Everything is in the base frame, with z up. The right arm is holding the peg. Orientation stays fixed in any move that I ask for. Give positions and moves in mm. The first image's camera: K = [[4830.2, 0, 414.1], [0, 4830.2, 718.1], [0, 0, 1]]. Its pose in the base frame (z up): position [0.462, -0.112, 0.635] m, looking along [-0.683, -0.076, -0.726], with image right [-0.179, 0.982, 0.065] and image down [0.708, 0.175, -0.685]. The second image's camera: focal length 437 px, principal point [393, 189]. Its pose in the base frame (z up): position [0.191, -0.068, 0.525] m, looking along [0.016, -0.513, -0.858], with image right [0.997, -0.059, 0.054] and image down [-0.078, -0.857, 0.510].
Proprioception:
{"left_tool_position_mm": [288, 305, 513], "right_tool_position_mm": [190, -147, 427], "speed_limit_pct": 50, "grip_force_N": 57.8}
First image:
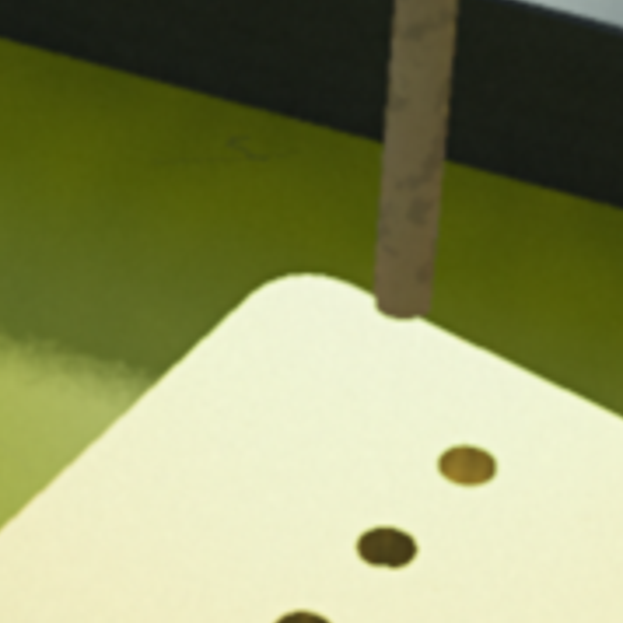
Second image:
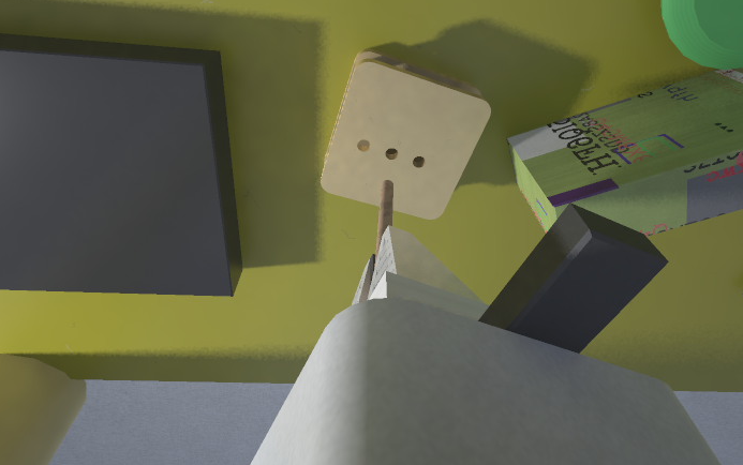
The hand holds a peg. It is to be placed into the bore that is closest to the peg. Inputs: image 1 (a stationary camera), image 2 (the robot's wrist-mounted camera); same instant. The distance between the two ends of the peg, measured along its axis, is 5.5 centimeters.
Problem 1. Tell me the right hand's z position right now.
427
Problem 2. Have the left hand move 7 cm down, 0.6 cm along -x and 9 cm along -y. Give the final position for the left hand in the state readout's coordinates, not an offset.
[282, 215, 443]
